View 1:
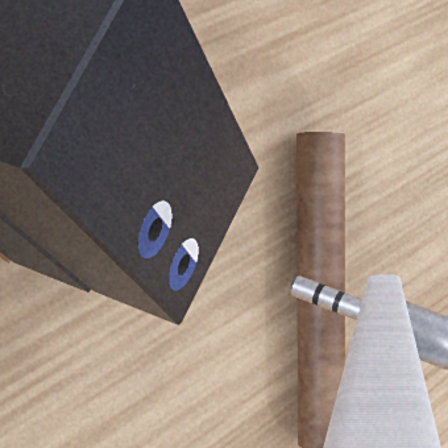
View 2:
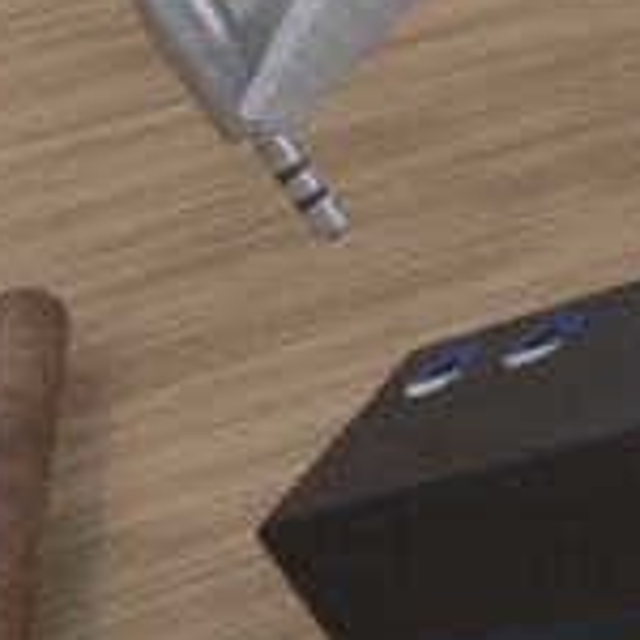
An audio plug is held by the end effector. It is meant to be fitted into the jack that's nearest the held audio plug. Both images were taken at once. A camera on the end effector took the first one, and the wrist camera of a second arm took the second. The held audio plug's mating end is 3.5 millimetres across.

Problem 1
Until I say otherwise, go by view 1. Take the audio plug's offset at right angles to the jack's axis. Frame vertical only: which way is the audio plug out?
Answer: Toward the top
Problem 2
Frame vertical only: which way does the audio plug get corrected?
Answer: Toward the bottom
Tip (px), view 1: (293, 284)
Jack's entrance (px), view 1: (183, 264)
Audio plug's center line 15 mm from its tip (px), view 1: (378, 316)
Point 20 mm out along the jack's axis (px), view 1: (291, 306)
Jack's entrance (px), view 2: (442, 369)
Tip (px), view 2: (336, 234)
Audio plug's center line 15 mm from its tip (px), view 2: (253, 115)
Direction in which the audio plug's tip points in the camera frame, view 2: [0.55, 0.76, 0.34]
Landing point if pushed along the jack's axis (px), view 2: (436, 383)
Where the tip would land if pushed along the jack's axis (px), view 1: (190, 245)
